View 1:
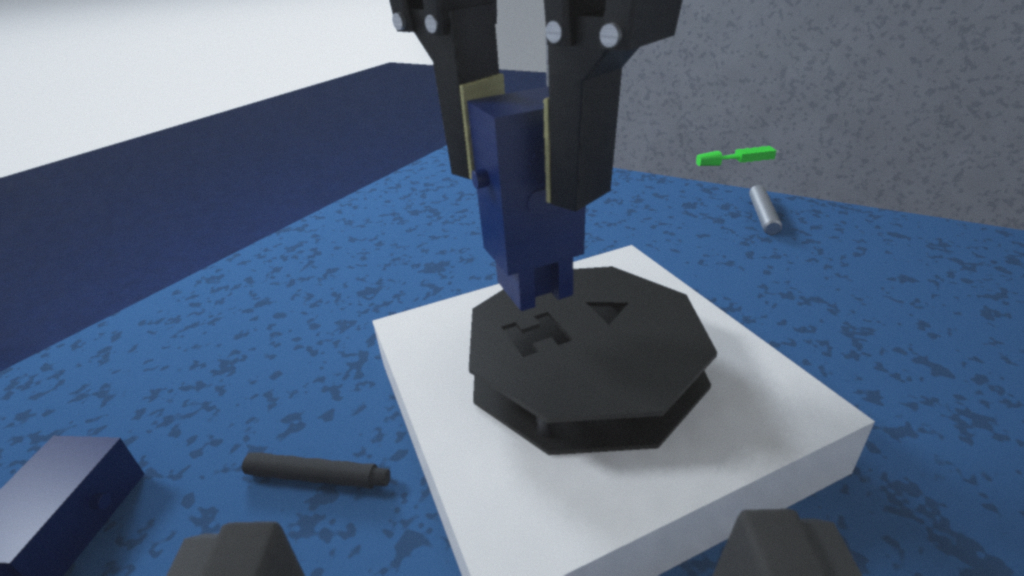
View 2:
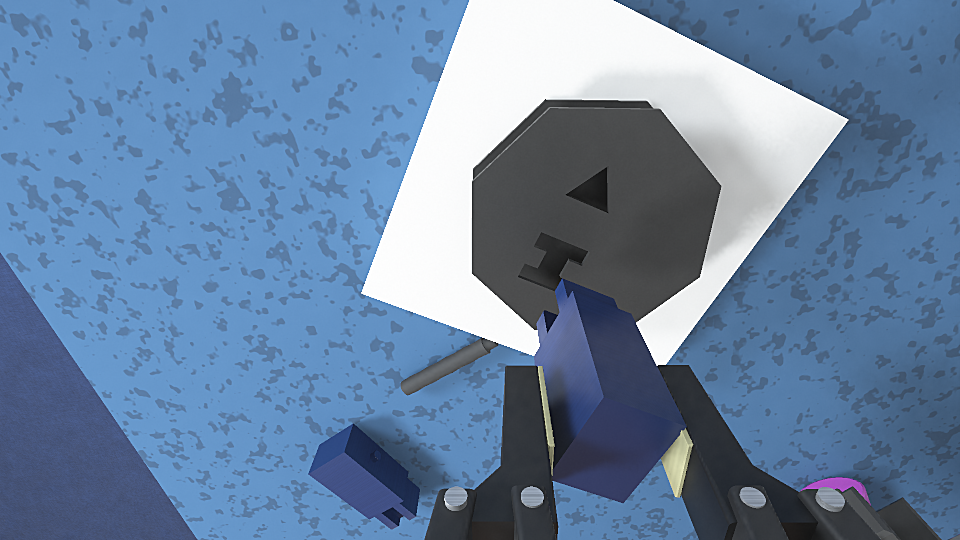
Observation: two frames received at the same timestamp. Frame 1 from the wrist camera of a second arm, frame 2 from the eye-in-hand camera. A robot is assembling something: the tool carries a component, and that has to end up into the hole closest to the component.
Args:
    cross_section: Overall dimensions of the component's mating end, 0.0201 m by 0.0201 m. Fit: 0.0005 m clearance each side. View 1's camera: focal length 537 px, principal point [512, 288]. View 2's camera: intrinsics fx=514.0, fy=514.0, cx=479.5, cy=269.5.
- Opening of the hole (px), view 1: [536, 333]
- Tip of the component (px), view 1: [534, 290]
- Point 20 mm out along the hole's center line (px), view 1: [534, 290]
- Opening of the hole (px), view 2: [553, 264]
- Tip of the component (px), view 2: [574, 309]
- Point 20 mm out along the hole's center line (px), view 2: [559, 289]
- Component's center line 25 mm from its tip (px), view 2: [586, 352]
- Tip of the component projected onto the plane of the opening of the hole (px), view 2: [564, 276]
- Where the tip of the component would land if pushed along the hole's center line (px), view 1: [537, 344]
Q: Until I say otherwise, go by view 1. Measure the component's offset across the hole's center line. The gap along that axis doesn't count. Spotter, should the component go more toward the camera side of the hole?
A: No
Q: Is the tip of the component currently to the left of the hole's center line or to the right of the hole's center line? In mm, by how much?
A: 0 mm
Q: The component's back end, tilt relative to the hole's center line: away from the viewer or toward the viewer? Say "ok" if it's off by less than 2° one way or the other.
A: ok
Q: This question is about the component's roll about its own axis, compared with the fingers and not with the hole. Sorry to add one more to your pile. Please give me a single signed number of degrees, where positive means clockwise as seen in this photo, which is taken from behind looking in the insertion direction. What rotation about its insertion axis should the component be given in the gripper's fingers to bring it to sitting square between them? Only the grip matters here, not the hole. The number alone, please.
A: -24.1
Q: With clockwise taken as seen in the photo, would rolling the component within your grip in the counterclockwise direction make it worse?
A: No
